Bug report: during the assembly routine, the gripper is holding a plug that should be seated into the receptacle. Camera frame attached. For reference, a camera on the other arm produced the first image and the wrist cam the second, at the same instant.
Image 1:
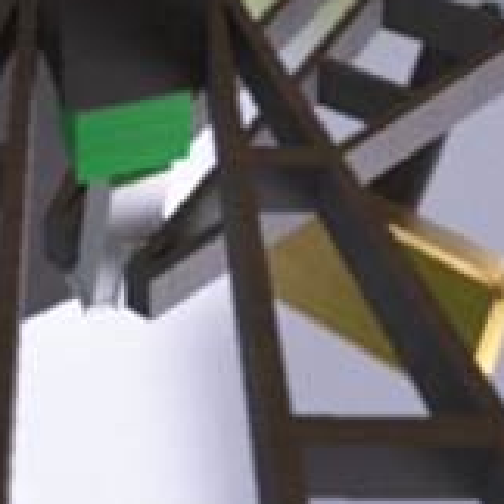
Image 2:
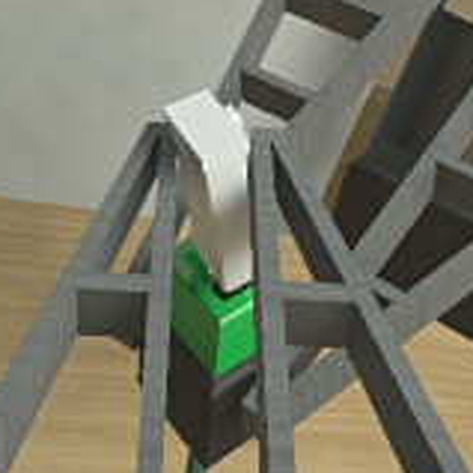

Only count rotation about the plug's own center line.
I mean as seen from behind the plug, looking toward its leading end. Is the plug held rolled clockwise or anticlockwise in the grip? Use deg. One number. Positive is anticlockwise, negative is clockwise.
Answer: +28
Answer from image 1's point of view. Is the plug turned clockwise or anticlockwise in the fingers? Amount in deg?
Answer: Clockwise, 28°
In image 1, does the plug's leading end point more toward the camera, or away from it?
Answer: Toward
